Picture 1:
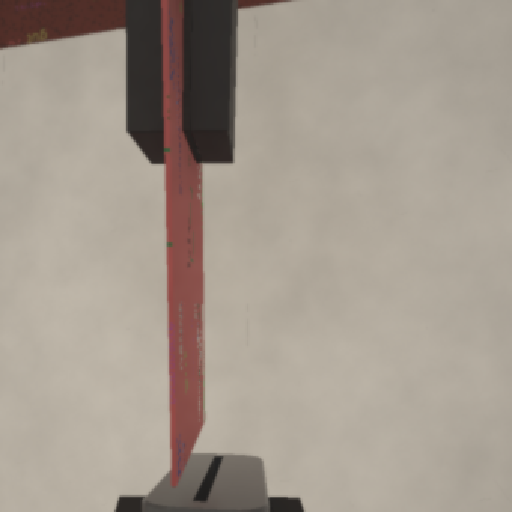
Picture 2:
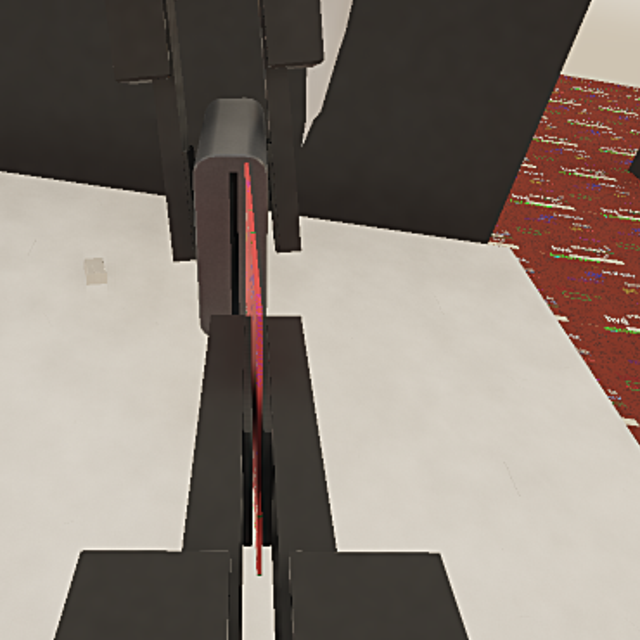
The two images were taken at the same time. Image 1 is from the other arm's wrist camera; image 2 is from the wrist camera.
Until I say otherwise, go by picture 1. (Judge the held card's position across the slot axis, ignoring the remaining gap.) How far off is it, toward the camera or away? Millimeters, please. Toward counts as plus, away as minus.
+5 mm
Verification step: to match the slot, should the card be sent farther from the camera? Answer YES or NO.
YES
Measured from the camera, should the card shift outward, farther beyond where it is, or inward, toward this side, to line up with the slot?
Outward
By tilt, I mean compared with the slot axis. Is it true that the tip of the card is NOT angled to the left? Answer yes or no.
yes
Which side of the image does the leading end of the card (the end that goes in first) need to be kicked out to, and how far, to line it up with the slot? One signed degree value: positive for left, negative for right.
2°
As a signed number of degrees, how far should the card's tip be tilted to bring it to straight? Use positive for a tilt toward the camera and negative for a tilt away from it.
+7°
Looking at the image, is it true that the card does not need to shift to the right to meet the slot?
No
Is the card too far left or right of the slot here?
left
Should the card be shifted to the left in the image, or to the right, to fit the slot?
It should be shifted to the right.
